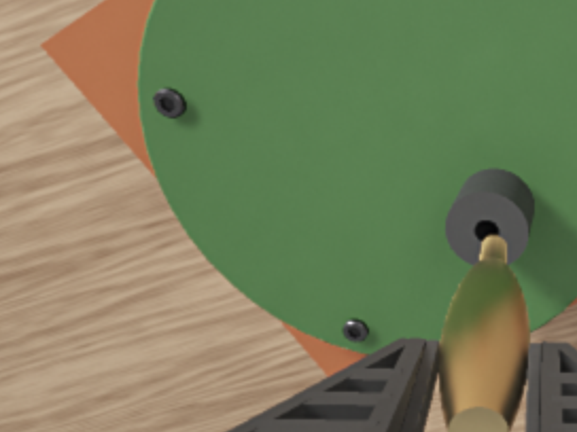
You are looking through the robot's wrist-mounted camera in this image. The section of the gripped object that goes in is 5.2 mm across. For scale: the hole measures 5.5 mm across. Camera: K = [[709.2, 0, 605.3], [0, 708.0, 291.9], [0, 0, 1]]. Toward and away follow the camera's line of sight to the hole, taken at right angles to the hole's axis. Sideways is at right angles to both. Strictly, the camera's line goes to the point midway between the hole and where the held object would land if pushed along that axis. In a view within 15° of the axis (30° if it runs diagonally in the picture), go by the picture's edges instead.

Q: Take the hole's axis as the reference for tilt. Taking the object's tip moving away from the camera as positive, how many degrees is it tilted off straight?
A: 6°

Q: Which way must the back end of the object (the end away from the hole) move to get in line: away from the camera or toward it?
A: Away from the camera

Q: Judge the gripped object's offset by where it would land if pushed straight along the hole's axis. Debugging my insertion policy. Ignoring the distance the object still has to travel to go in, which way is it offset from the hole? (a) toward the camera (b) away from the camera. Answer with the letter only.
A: a

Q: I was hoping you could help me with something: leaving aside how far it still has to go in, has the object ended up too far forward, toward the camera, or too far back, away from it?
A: forward

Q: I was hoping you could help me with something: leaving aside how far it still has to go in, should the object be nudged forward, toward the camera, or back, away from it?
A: back

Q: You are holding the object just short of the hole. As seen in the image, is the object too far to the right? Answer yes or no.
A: Yes

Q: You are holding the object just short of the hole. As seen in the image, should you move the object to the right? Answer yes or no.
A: No

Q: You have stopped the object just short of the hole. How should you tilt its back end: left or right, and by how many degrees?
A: Left, 4°

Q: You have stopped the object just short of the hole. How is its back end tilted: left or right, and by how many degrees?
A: Right, 4°
